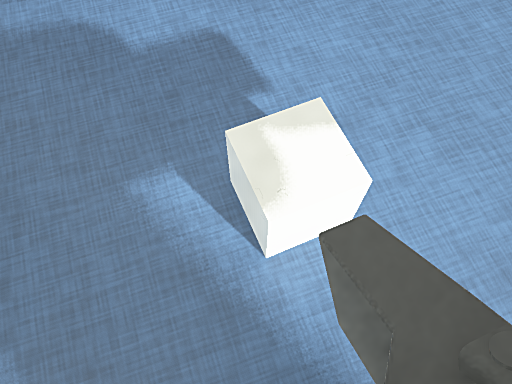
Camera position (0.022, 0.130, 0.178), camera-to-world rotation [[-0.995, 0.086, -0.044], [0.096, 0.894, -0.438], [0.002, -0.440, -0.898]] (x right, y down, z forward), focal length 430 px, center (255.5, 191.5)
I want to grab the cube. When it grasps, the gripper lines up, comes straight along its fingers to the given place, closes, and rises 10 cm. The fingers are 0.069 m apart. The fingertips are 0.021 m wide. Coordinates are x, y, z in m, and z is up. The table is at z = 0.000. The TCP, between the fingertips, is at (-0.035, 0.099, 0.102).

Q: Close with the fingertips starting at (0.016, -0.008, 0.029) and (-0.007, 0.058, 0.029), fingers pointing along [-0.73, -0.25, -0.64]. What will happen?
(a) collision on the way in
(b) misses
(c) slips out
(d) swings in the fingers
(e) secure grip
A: a
